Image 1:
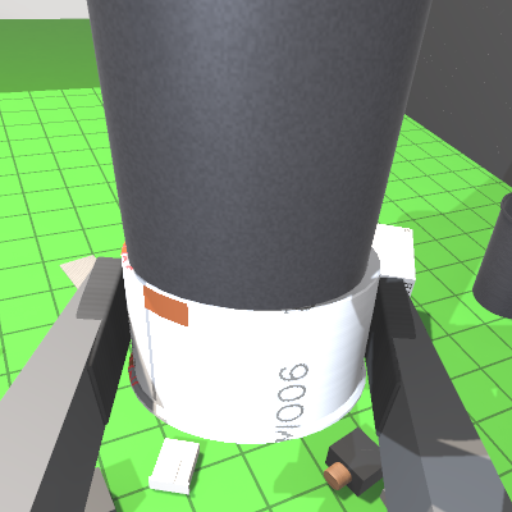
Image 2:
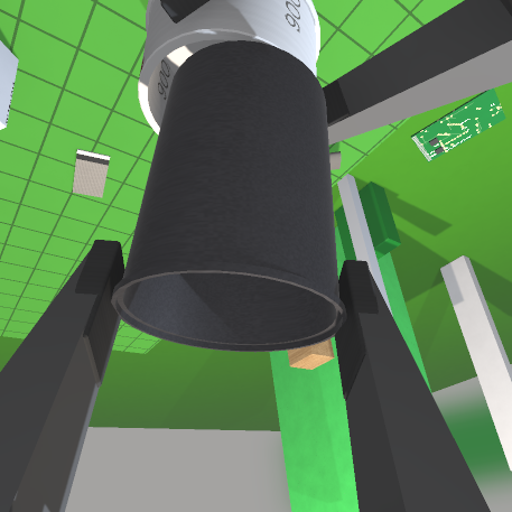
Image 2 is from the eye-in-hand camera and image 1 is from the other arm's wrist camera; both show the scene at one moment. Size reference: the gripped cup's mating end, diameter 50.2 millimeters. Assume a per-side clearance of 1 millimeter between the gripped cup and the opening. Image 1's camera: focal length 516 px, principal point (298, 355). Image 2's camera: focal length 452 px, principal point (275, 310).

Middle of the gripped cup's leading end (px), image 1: (249, 252)
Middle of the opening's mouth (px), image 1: (254, 248)
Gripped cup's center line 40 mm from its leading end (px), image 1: (259, 35)
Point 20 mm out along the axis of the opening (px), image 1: (258, 157)
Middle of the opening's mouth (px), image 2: (228, 111)
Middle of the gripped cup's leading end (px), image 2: (248, 111)
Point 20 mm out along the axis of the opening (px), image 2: (224, 160)
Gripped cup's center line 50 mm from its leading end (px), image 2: (237, 246)
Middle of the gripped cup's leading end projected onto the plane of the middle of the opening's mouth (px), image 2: (248, 106)
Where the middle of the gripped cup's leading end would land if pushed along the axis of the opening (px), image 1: (249, 261)
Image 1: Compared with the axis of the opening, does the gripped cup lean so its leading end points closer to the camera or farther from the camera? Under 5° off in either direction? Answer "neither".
neither
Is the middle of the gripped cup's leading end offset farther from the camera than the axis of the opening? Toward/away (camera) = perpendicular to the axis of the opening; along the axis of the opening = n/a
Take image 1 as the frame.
No
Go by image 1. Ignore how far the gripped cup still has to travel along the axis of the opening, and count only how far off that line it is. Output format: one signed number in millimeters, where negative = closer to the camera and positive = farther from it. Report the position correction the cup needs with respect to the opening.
7.2
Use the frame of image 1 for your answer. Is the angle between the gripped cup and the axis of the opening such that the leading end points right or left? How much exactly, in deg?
0°
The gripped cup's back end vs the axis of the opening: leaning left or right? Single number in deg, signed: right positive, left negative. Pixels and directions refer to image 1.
0
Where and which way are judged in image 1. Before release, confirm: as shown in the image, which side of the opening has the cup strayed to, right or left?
Left
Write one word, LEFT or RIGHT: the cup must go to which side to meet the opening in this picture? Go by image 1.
RIGHT
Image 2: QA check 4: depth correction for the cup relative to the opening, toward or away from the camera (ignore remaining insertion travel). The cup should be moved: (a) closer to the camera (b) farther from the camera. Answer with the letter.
b
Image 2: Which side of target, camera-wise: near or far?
Near.
